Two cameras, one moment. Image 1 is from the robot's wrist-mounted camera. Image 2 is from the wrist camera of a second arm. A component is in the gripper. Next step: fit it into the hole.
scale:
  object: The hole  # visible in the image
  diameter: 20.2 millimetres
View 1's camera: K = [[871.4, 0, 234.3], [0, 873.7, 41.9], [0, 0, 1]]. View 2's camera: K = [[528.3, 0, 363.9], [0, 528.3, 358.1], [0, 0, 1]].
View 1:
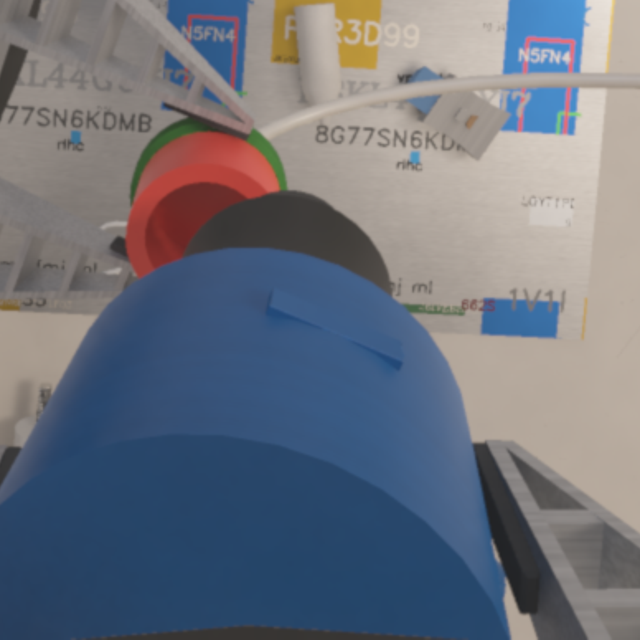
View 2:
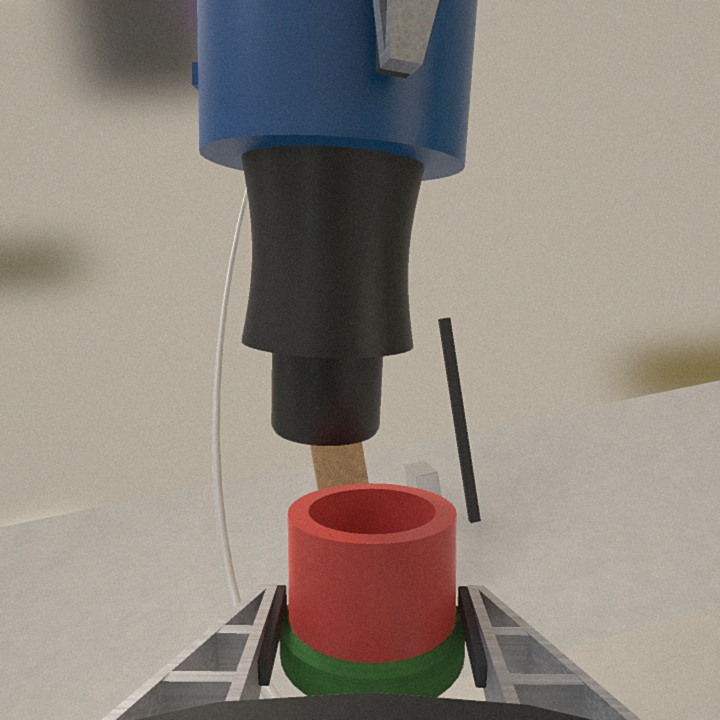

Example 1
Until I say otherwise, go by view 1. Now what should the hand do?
Swing the component's tail end 7.3° to the right, pivoting on its tip. Move the component 13.6 mm to the left and 3.4 mm further from the camera. Then push it straight in.
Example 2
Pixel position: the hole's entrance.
[205, 239]
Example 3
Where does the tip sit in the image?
[290, 246]
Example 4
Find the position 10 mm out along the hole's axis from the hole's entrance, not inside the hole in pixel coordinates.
[202, 267]
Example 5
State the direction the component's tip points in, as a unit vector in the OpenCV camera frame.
[0.13, -0.21, 0.97]
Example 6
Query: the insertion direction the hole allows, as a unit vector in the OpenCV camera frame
[0.00, -0.21, 0.98]
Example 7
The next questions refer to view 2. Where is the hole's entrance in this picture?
[372, 508]
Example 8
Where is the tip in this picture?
[325, 428]
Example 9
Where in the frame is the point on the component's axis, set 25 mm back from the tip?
[330, 287]
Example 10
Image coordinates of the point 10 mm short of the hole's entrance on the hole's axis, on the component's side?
[371, 446]
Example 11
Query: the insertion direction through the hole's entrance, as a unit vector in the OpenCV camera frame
[0.00, 1.00, 0.07]
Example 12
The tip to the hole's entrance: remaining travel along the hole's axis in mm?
10.7 mm
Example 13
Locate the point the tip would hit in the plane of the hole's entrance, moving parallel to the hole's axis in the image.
[326, 486]
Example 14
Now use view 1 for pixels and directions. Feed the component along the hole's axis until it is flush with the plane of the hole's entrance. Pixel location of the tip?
[287, 218]
